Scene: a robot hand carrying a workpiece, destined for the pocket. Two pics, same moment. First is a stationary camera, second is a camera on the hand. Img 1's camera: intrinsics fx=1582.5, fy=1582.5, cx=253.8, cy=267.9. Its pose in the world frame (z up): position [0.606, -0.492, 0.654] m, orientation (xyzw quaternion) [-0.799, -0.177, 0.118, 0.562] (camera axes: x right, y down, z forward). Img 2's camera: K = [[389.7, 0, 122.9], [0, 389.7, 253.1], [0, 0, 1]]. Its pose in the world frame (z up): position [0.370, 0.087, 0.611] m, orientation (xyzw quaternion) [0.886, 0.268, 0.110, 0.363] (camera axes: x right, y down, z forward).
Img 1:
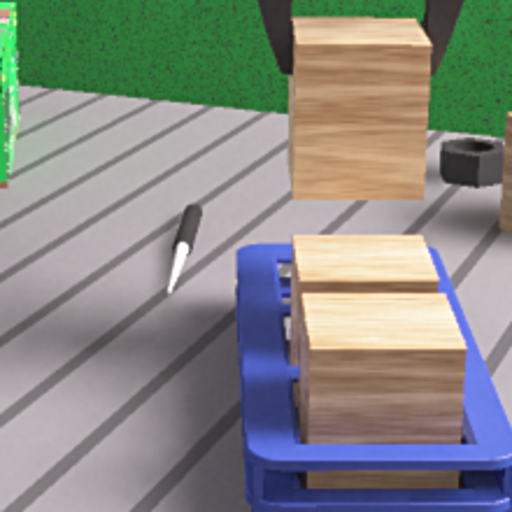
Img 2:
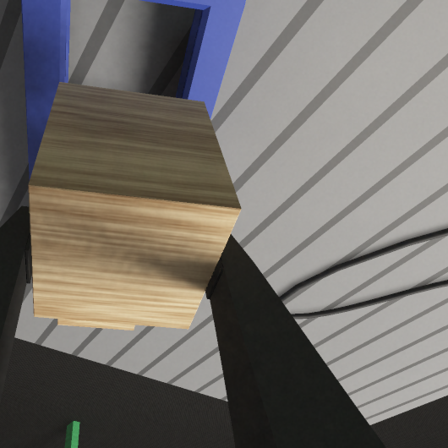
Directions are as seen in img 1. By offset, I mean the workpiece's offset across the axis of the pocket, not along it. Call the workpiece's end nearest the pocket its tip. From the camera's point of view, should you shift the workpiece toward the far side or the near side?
The far side
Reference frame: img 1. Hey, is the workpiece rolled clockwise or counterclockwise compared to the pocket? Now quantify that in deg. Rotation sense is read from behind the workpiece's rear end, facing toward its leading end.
0 degrees
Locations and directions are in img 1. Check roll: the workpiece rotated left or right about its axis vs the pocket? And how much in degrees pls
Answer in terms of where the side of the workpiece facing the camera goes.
0 degrees
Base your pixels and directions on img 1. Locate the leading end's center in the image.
[353, 181]
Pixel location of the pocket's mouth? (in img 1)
[346, 277]
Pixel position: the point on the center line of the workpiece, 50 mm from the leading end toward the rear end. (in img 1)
[357, 46]
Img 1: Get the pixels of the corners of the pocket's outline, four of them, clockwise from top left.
[277, 255], [404, 255], [420, 301], [283, 301]
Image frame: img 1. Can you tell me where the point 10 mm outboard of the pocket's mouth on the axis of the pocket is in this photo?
[346, 252]
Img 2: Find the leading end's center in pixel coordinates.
[123, 155]
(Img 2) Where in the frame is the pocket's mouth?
[127, 72]
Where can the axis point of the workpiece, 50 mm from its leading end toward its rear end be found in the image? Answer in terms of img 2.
[123, 255]
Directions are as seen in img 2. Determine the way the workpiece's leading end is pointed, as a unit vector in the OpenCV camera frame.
[0.00, -0.70, 0.71]
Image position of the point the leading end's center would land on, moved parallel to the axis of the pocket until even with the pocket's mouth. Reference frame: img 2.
[123, 104]
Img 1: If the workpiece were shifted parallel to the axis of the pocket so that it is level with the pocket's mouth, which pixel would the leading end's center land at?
[349, 289]
